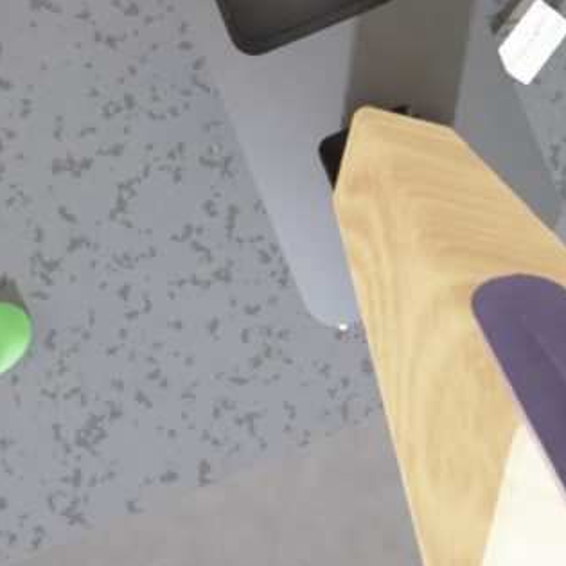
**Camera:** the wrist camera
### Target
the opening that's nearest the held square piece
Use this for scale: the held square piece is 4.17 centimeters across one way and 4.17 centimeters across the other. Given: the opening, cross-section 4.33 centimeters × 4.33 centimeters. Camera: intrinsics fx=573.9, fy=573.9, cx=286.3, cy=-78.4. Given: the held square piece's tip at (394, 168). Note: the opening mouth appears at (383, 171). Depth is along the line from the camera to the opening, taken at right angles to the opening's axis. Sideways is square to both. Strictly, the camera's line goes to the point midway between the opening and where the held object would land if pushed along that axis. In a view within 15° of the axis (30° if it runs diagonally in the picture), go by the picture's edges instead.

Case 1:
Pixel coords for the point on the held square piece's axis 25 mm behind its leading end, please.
(410, 196)

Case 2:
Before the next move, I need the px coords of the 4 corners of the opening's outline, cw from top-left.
(313, 142), (412, 100), (453, 200), (354, 243)

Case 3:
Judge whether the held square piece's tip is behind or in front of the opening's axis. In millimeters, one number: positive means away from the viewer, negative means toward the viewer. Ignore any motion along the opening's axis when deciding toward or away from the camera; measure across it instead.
-1.2

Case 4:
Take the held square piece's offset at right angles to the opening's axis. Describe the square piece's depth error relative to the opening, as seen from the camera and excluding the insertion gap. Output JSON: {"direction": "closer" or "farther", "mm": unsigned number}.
{"direction": "closer", "mm": 1.2}

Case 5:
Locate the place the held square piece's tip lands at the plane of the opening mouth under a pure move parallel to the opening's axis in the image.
(391, 163)

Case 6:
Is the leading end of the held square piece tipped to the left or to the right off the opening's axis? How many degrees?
0°

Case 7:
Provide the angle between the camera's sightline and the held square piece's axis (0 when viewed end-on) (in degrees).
24

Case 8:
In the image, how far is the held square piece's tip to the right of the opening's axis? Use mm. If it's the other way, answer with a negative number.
4.5

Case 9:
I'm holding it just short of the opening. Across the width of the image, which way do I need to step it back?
To the left.

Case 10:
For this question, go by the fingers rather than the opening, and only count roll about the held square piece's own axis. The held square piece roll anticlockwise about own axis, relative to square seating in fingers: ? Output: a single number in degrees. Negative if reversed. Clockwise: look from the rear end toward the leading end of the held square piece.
-25

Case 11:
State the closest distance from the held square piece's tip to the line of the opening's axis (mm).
4.6
